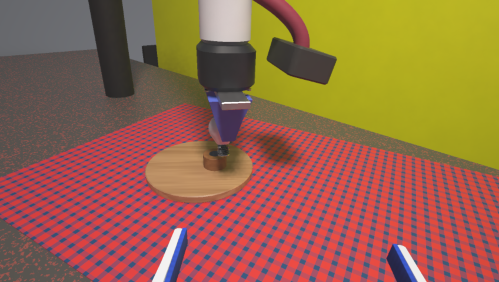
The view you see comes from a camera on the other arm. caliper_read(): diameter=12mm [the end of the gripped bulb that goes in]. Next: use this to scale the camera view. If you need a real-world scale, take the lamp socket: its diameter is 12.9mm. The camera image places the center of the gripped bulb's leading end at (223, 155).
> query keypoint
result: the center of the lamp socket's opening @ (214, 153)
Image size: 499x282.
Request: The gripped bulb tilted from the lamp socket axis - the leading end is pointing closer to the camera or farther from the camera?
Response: closer

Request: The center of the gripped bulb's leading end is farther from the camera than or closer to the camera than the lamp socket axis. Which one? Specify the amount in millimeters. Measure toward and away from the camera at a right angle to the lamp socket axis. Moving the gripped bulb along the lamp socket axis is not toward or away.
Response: Can't tell exactly from this view: probably between 31.0 mm closer and 20.0 mm closer. A closer look or another angle would help.

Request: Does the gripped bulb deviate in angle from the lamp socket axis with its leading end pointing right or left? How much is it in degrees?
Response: 3 degrees right
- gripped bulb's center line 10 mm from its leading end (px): (223, 145)
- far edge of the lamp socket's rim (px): (214, 150)
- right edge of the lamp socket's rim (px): (220, 153)
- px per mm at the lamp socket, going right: 0.9
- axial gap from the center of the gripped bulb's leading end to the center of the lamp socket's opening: 13.9 mm
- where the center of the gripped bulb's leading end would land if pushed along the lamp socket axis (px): (223, 167)
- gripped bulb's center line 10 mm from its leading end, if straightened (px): (223, 146)
